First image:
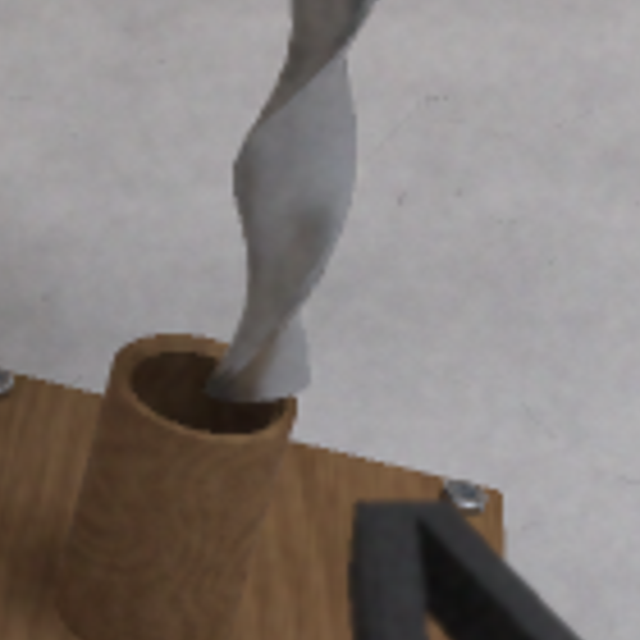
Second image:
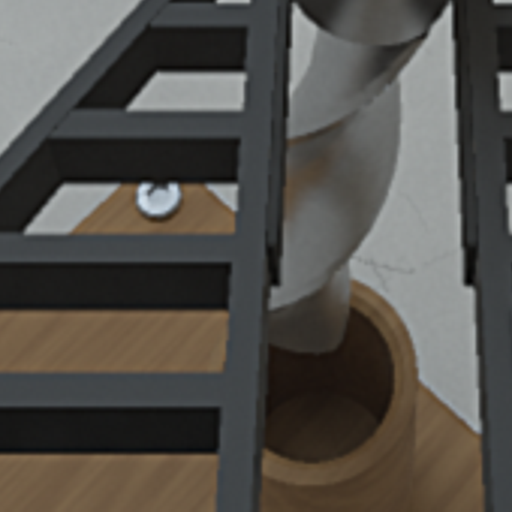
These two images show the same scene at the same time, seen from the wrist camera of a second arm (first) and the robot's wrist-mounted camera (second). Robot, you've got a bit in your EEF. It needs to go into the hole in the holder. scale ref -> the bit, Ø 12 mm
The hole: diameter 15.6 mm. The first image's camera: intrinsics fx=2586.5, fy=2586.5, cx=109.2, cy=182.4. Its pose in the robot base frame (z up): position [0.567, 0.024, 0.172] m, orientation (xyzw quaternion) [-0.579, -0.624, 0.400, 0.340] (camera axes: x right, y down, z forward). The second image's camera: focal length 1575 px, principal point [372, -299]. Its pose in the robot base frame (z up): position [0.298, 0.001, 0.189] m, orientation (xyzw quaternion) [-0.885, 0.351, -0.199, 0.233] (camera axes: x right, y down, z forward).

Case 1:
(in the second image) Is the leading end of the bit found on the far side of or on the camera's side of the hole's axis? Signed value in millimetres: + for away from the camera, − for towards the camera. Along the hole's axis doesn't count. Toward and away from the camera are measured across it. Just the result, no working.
5
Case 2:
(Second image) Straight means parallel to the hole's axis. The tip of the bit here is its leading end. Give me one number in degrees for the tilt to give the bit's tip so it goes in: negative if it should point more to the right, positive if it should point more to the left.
-8°
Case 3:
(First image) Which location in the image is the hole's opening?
[205, 386]
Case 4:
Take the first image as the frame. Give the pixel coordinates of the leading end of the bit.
[257, 384]
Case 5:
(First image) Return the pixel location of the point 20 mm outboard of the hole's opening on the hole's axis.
[251, 222]
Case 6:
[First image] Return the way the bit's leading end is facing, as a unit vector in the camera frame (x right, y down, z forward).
[-0.11, 0.83, 0.55]
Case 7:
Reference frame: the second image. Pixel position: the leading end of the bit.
[282, 318]
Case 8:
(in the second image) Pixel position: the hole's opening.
[313, 373]
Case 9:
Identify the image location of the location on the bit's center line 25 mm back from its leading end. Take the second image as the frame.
[314, 191]
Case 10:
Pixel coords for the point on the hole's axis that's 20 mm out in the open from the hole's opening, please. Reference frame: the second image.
[306, 281]
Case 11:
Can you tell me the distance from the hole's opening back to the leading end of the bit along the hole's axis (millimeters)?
2
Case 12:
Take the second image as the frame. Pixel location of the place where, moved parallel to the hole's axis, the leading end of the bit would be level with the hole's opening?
[283, 329]
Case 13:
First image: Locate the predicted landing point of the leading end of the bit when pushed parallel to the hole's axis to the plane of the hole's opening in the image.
[251, 403]
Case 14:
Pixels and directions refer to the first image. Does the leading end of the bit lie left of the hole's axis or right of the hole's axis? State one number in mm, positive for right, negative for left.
5
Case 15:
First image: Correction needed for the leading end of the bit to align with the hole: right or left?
left
